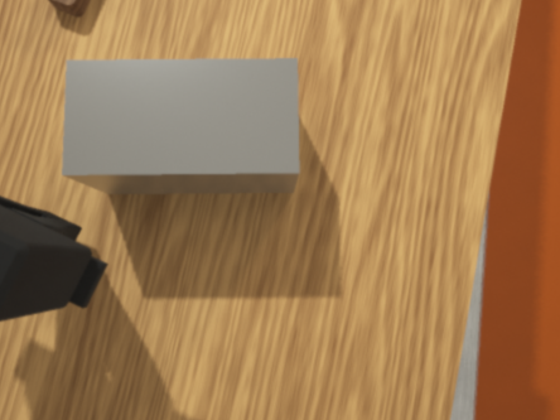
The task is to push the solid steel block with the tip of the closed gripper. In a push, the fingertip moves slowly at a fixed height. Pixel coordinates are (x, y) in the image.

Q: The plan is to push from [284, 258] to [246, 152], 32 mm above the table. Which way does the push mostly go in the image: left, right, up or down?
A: up

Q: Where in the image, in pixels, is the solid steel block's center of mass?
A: [192, 133]

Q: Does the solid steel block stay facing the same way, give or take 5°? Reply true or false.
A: false
